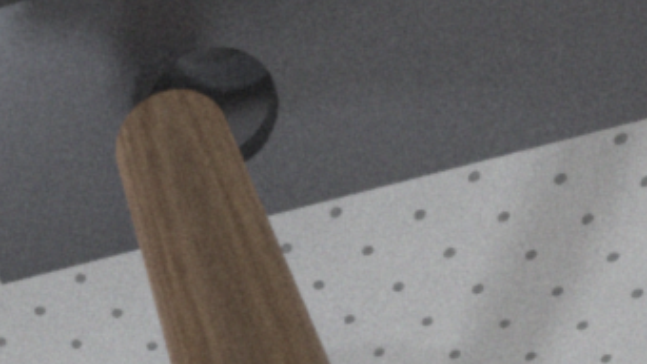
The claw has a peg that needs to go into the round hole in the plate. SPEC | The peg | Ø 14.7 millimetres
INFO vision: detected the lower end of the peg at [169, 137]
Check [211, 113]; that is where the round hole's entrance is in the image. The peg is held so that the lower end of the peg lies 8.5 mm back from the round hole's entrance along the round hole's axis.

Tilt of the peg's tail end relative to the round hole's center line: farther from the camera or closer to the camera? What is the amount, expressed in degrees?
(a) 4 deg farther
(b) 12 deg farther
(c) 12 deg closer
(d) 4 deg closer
a
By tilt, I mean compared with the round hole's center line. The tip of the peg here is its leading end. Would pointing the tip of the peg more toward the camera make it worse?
Yes
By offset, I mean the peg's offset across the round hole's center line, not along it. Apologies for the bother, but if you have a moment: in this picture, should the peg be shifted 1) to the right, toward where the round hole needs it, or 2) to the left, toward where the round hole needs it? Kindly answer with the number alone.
1
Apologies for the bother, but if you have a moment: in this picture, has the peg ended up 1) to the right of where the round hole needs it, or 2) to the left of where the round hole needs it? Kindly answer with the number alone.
2
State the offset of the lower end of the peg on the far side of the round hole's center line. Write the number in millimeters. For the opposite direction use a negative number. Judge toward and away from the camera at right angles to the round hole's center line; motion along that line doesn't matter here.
-2
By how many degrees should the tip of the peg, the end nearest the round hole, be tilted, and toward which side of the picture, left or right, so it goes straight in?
4° to the right
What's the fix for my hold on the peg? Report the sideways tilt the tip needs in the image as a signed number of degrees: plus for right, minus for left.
4°
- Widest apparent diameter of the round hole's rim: 138 px
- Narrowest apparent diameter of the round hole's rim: 123 px
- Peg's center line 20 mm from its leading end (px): [197, 218]
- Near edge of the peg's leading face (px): [161, 100]
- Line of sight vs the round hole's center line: 25 deg
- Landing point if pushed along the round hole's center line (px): [164, 109]
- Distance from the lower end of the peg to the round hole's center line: 7 mm
